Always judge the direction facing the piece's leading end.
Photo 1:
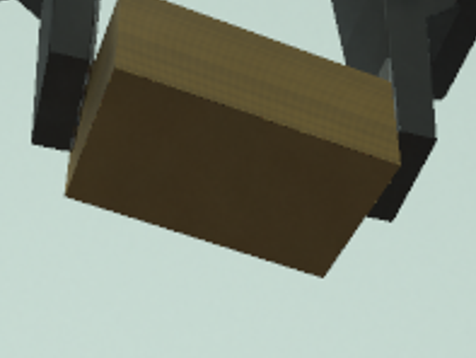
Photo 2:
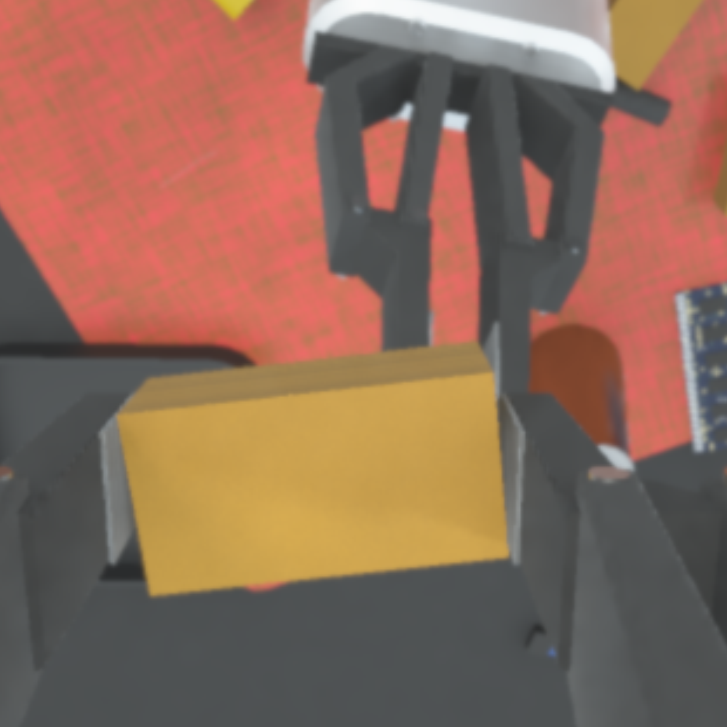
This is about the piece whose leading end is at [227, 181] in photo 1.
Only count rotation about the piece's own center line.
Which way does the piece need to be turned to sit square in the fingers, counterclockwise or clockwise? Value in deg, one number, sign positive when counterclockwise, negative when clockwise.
7
